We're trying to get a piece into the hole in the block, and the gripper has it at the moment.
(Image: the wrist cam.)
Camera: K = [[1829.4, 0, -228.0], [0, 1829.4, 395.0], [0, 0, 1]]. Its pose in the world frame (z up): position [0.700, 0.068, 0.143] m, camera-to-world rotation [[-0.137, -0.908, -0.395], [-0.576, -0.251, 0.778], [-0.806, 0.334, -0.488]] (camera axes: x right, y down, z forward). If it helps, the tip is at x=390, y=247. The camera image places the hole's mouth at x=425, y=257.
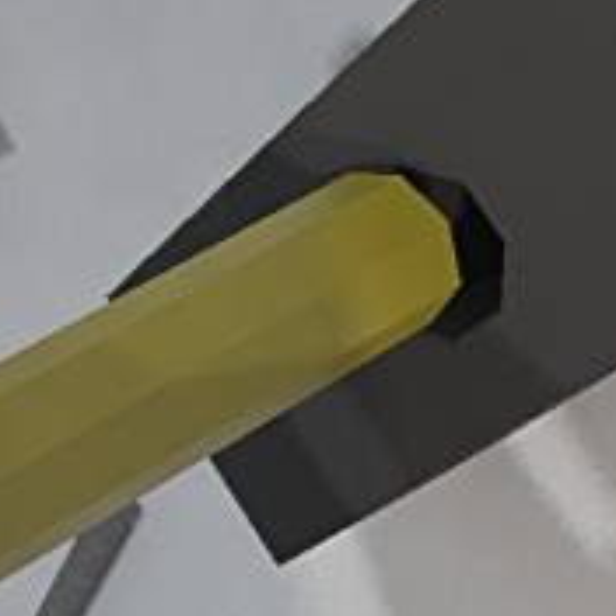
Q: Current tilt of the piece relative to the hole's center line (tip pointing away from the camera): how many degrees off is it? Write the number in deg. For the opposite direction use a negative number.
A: -6

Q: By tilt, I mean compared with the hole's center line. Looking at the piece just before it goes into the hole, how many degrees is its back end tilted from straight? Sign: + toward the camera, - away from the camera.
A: -6°

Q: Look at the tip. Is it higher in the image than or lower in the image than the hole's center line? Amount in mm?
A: 1.9 mm higher

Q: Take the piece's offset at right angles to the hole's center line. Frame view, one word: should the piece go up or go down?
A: down

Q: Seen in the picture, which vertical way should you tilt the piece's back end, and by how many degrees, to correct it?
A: Up, 4°

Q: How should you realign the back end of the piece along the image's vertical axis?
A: Tilt it up

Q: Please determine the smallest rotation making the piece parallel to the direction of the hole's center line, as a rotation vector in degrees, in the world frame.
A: [3, 6, 0]

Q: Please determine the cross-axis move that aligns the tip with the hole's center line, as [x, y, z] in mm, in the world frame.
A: [-1.4, -1.3, 0.0]

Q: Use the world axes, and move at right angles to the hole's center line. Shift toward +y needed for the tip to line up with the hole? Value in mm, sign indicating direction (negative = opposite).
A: -1.3

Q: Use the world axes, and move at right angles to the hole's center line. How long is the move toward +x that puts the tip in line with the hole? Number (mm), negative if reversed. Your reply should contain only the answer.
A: -1.4
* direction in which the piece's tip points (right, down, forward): [0.81, -0.42, 0.40]
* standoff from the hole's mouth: 2.6 mm
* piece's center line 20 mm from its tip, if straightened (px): x=216, y=327
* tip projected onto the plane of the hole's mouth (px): x=411, y=237
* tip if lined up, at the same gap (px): x=404, y=267
